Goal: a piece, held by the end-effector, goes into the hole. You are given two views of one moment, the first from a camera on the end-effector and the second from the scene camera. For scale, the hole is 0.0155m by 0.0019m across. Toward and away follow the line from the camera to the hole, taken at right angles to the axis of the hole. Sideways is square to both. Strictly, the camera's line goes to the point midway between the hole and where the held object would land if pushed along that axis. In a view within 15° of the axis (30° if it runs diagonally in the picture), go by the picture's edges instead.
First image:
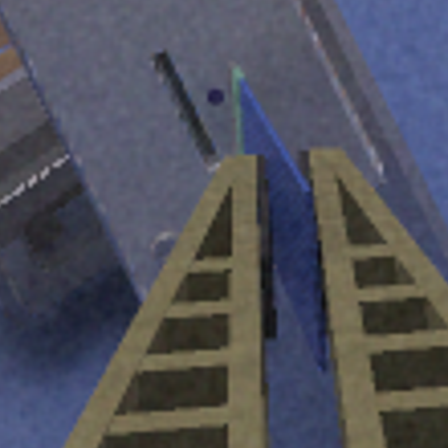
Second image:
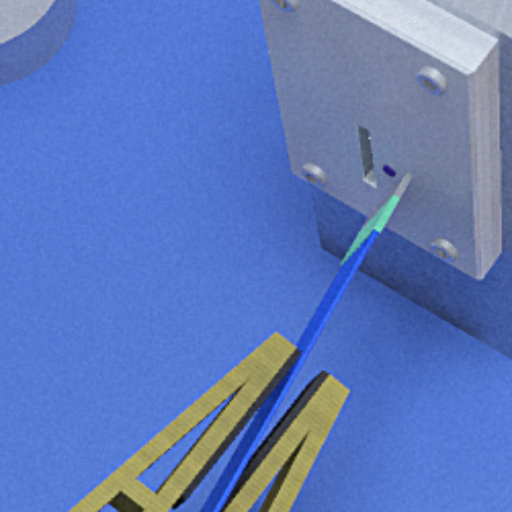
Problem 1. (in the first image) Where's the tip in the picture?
(236, 123)
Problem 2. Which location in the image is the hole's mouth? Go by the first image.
(186, 110)
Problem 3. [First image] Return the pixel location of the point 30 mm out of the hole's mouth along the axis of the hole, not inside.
(184, 220)
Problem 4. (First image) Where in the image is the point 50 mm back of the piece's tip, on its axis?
(303, 255)
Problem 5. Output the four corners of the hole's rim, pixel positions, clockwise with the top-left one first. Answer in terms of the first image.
(152, 58), (165, 51), (221, 163), (207, 169)
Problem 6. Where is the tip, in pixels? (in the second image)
(391, 193)
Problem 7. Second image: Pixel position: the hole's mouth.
(365, 156)
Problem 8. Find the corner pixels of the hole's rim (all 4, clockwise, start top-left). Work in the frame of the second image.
(356, 124), (367, 130), (374, 186), (363, 179)
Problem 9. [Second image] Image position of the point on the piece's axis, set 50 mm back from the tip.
(217, 496)
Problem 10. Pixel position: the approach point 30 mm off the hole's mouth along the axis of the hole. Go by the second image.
(235, 324)
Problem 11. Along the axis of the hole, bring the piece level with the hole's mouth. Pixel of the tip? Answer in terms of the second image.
(397, 186)
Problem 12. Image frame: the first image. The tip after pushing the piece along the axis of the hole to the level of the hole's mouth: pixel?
(236, 118)
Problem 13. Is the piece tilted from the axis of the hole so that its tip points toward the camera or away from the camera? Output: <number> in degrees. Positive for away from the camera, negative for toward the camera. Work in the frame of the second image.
8
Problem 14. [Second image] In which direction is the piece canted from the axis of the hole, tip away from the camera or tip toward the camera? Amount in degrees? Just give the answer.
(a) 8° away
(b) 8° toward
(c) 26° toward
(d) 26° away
a
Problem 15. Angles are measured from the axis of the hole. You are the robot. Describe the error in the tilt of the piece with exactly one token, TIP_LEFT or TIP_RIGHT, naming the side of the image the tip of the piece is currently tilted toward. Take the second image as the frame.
TIP_LEFT
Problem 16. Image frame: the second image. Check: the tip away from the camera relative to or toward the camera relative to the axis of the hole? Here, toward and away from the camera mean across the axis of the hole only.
Away
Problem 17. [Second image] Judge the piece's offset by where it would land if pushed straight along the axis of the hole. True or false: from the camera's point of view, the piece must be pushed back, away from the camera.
False
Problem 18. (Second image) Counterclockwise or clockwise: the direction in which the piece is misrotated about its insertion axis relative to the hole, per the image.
clockwise
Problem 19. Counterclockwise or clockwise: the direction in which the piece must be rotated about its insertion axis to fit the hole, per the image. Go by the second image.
counterclockwise
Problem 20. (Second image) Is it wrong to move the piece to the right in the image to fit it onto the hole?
Yes
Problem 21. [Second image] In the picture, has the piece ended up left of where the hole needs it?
No
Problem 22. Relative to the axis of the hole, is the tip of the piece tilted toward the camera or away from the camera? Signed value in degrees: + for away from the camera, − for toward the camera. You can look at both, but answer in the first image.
8
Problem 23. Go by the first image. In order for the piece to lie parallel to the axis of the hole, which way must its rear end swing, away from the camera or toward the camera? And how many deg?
Away, 8°
